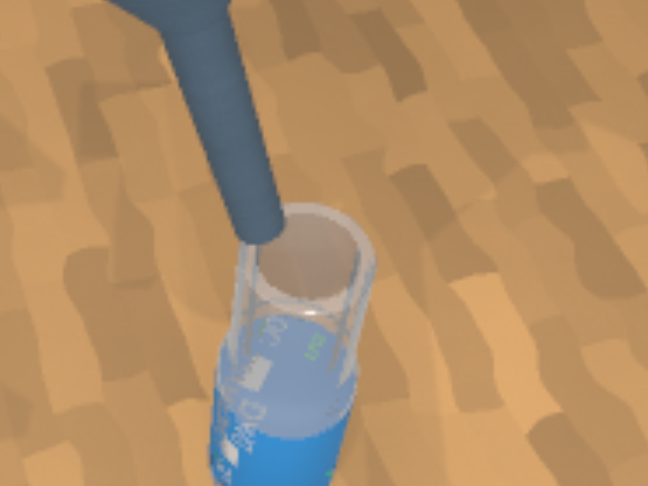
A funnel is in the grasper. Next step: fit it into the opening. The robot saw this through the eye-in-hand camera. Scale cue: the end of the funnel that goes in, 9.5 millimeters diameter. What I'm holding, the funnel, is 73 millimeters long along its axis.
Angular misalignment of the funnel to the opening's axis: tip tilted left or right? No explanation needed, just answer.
right

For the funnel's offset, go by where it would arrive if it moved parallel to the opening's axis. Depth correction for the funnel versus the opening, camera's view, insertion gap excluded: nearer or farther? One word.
farther

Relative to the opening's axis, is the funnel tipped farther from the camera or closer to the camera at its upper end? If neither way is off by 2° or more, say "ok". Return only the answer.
farther

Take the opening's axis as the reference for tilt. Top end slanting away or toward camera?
away
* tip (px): (260, 226)
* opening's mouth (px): (307, 255)
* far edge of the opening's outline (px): (313, 213)
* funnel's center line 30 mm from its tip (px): (208, 66)
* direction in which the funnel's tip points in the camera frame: [0.29, 0.75, 0.59]
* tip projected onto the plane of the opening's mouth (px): (253, 284)
